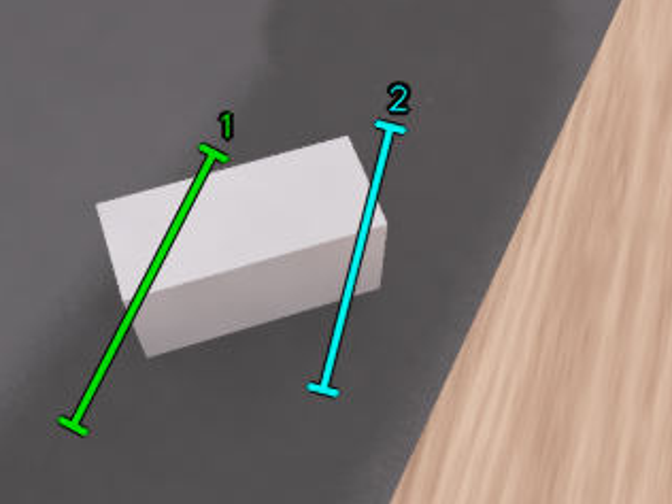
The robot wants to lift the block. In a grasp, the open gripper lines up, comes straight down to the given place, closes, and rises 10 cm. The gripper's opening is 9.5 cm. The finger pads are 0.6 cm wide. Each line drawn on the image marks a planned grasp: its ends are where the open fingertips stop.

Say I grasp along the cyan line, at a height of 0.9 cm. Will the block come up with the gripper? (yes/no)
no
